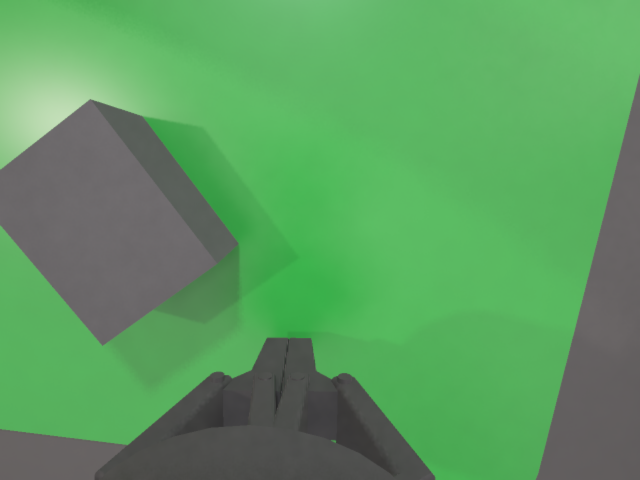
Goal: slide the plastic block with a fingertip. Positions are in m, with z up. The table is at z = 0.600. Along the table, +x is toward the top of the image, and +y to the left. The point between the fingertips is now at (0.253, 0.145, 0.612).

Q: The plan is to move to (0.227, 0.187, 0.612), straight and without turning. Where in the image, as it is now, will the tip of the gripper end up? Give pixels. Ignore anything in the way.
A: (191, 415)

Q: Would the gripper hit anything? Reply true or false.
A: false

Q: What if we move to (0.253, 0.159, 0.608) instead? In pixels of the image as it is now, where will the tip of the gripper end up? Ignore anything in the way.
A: (256, 352)

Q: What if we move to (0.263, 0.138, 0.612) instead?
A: (305, 334)
